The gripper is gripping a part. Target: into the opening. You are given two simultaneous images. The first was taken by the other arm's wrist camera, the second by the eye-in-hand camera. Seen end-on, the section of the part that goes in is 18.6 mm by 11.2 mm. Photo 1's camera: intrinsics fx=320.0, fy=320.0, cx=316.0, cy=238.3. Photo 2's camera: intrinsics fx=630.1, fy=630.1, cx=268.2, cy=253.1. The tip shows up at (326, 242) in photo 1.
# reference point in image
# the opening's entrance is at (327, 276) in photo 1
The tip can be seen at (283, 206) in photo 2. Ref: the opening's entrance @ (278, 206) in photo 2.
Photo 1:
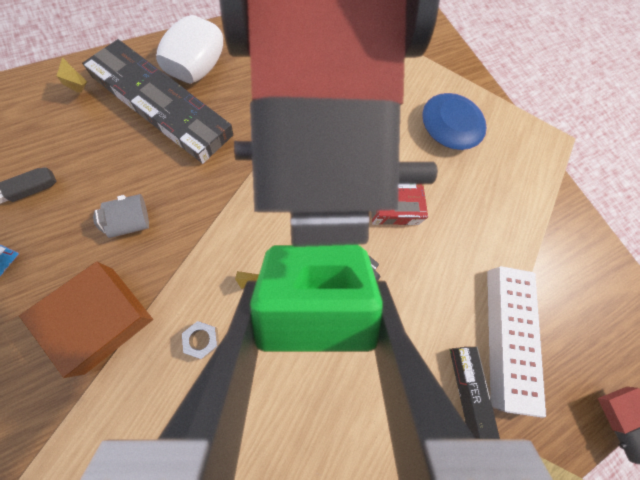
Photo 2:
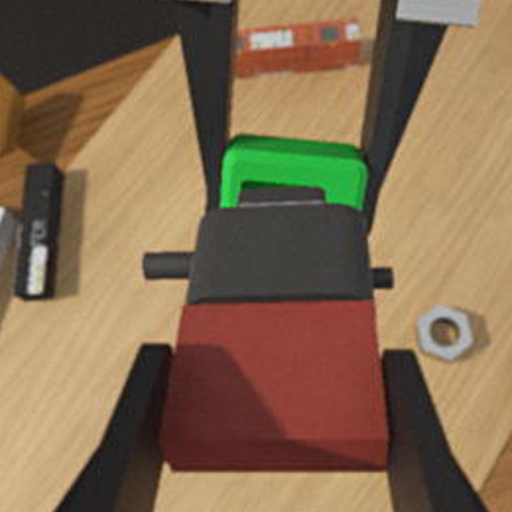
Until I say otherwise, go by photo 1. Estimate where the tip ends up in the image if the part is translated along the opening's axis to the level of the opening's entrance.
(326, 288)

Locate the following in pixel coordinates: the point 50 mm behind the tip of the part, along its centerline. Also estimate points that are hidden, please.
(325, 23)

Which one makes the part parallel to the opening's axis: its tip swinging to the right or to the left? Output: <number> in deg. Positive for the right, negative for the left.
-1.4

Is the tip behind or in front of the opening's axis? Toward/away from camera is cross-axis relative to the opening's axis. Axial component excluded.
In front

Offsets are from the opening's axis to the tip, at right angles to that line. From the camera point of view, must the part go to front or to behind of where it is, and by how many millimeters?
To behind, 5.5 mm

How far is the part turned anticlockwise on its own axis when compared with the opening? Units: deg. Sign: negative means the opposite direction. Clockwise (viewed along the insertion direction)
9.3

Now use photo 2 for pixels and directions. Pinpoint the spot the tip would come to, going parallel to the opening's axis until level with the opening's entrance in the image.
(283, 185)

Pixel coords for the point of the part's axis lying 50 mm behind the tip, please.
(275, 409)

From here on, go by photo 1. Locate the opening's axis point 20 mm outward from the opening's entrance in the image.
(328, 210)

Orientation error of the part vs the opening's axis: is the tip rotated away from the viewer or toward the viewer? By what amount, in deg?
Toward, 18.5 degrees

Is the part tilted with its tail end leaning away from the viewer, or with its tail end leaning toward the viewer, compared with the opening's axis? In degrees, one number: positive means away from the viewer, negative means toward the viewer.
18.5

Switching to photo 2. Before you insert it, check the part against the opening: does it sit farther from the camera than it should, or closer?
Closer
